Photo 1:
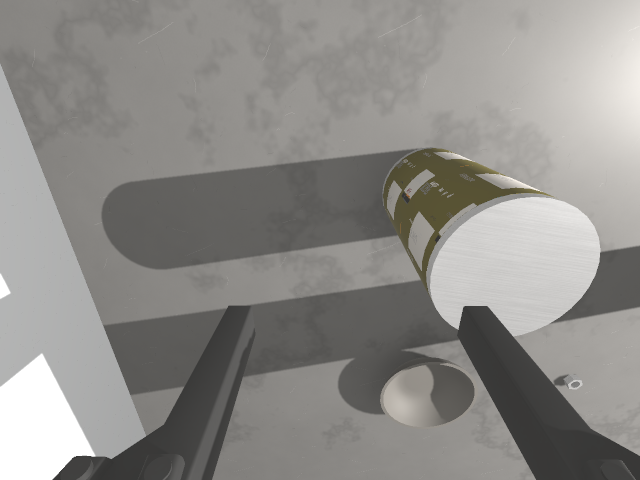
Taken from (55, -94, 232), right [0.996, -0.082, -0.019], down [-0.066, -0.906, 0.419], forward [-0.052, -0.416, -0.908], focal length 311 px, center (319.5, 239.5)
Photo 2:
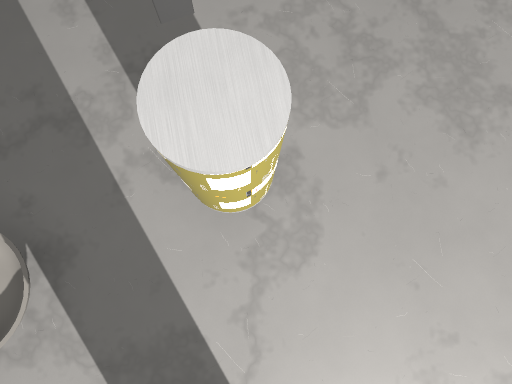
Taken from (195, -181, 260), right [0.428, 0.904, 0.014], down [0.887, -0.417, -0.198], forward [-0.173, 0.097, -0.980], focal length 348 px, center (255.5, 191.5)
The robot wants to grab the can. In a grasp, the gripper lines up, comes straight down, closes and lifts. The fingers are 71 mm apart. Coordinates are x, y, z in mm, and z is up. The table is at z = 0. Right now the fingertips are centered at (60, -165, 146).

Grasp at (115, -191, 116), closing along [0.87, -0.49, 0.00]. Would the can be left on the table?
Yes.
